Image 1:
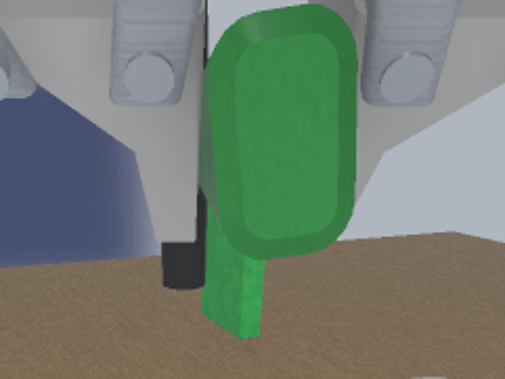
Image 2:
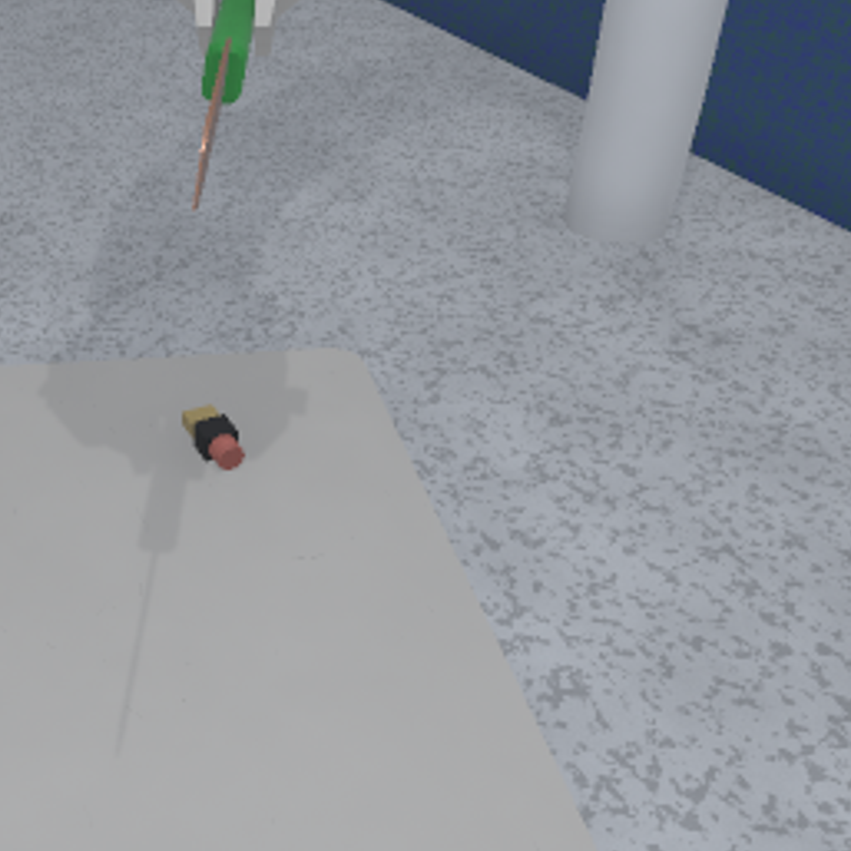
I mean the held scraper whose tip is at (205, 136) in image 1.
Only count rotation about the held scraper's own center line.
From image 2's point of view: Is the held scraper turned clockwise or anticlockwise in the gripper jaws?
Clockwise

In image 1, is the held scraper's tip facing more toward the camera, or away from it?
Away
